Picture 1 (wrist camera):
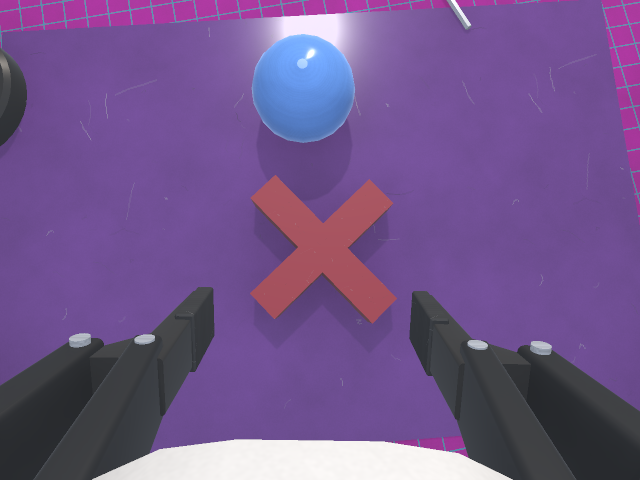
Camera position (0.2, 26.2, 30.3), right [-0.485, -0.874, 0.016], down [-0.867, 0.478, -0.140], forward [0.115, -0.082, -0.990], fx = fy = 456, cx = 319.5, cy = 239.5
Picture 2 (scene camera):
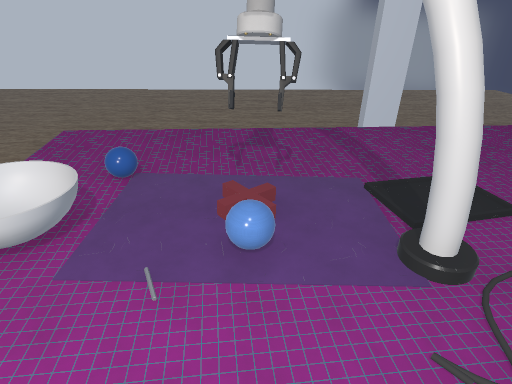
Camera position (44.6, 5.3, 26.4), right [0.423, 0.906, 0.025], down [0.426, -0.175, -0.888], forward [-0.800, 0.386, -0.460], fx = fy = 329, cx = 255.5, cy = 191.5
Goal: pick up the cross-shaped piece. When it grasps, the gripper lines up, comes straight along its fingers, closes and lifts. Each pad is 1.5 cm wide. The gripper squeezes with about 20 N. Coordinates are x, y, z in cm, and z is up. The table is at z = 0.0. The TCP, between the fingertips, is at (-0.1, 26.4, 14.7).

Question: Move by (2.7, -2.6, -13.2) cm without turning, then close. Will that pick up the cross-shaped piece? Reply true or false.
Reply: true

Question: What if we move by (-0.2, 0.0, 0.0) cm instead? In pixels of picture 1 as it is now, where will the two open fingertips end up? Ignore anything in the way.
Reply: (217, 317) and (413, 320)

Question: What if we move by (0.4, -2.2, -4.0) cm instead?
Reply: (275, 275) and (429, 278)

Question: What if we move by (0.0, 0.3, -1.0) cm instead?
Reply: (211, 315) and (396, 319)

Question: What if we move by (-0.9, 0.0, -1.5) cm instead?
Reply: (233, 332) and (414, 335)
